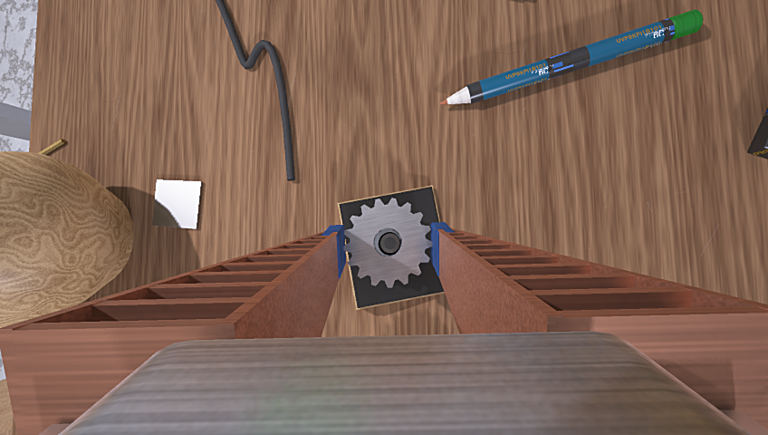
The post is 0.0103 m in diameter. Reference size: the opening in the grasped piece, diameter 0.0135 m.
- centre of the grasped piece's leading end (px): [387, 242]
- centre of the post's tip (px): [390, 243]
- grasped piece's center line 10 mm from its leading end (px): [387, 242]
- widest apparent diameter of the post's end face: 12 px
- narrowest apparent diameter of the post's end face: 12 px
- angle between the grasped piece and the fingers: 15°
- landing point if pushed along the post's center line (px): [387, 242]
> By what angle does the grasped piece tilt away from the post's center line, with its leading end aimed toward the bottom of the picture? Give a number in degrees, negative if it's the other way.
0
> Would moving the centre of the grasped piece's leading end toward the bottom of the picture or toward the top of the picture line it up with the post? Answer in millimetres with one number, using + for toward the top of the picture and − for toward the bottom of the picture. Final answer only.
-0.1
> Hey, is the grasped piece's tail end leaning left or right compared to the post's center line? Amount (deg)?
0°
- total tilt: 0°
